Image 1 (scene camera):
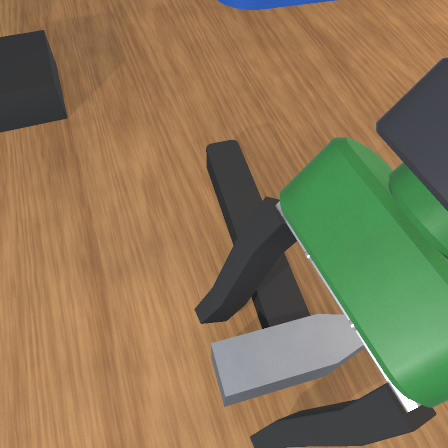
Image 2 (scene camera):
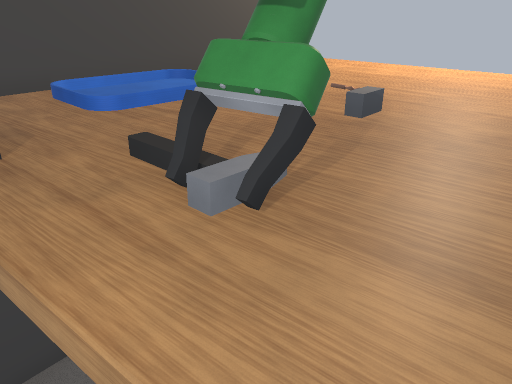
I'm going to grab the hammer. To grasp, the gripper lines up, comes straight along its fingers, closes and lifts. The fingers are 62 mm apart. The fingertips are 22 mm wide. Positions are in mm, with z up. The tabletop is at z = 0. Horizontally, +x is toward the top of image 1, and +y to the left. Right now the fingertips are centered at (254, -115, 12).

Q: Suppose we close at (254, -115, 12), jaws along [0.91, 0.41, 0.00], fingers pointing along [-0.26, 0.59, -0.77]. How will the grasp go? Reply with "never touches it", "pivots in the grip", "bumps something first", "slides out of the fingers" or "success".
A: success
